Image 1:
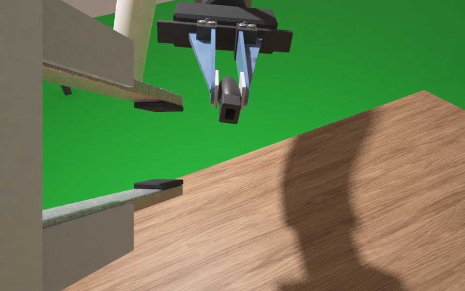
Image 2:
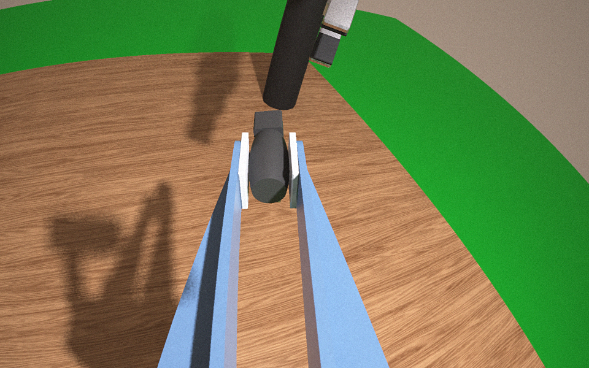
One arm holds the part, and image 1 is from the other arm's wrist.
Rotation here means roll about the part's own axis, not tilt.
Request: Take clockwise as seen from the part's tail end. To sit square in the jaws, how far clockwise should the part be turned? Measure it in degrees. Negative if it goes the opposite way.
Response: 5
